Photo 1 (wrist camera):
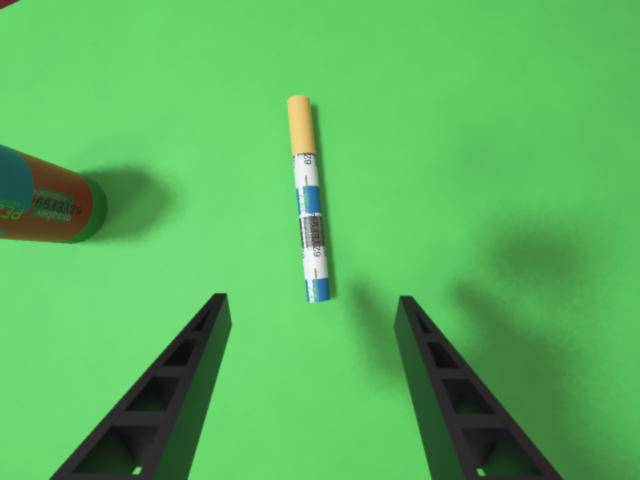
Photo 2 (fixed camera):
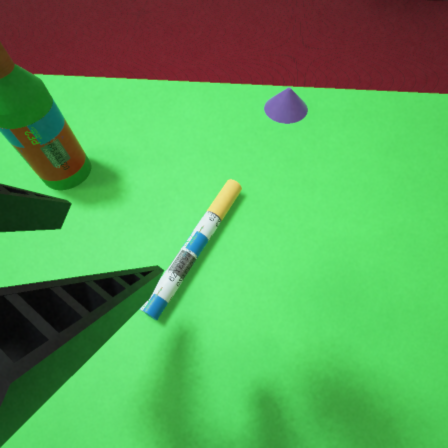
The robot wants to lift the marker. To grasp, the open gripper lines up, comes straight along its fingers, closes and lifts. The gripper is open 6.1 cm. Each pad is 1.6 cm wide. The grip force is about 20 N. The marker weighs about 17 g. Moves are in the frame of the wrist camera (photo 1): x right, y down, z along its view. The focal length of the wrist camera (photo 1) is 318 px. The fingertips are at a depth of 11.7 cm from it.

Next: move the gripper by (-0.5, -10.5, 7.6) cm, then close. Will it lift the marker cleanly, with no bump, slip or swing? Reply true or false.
false
